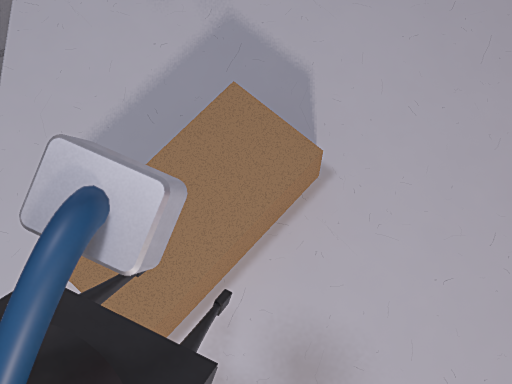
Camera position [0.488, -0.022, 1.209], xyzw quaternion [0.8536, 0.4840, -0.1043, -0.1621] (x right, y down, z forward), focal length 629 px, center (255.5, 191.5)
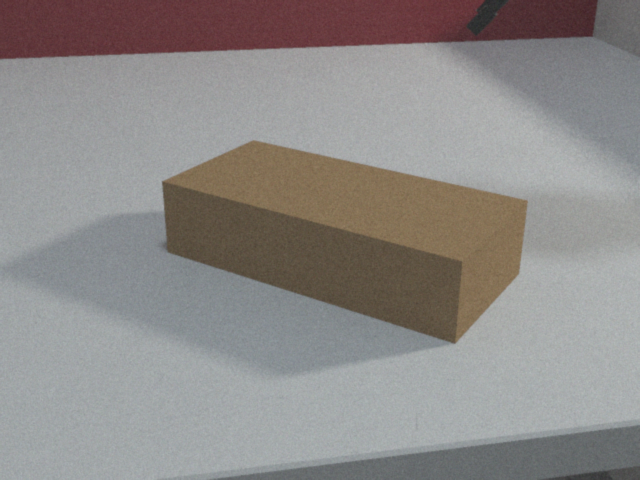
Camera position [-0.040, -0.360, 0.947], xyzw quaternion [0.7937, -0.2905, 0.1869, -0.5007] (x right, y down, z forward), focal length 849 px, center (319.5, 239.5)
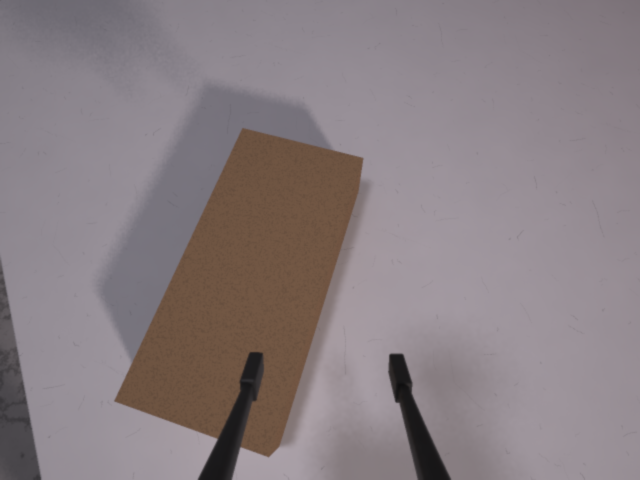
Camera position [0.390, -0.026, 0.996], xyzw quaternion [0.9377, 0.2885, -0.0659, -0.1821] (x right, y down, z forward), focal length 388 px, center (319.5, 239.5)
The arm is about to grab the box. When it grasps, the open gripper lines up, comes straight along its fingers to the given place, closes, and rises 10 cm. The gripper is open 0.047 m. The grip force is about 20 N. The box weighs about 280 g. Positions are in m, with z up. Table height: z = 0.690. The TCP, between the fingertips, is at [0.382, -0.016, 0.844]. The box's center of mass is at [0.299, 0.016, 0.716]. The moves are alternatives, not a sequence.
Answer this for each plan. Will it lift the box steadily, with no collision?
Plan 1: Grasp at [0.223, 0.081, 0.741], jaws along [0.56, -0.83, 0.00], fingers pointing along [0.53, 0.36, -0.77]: No
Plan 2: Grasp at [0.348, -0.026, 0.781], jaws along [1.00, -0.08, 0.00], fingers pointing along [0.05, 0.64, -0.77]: No
